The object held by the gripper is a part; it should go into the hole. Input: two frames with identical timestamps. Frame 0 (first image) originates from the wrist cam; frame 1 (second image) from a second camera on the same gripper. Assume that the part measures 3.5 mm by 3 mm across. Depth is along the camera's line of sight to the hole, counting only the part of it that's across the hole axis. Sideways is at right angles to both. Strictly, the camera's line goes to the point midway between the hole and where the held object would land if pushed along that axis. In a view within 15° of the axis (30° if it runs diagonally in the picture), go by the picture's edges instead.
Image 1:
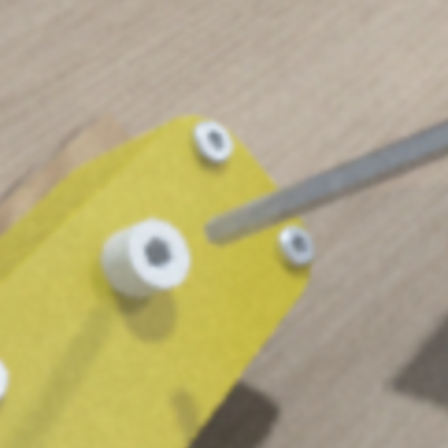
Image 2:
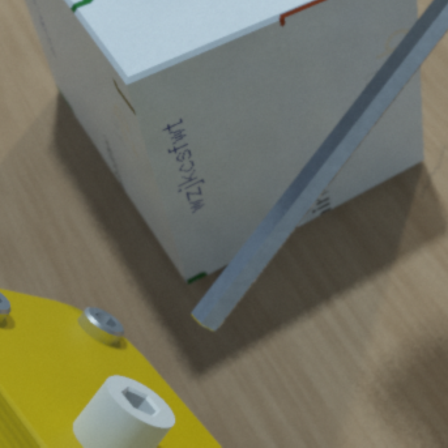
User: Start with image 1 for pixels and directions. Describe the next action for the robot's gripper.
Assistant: It's lined up and straight, so slide it straight in.
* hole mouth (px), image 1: [159, 253]
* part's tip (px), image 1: [214, 233]
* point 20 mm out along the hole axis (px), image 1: [274, 206]
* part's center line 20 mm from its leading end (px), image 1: [338, 182]
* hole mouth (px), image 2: [141, 401]
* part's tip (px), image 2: [204, 322]
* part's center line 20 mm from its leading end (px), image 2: [326, 163]
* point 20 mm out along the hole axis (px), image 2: [265, 239]
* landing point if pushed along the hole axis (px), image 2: [142, 401]
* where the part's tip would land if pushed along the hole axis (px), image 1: [160, 255]
